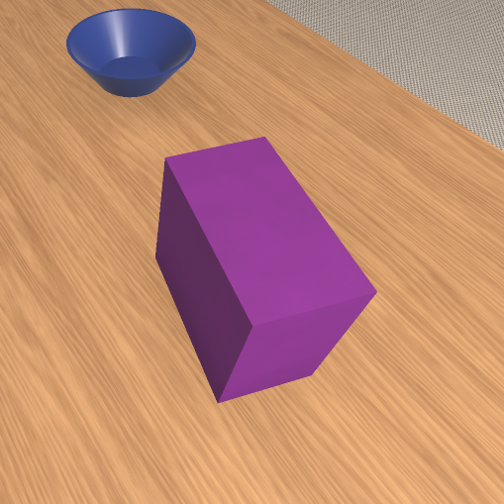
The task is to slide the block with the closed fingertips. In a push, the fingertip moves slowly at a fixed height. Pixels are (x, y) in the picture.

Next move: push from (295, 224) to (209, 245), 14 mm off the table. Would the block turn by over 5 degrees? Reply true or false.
true

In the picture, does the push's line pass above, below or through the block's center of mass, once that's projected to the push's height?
Above it

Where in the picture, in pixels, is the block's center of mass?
(241, 270)

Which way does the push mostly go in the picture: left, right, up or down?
left
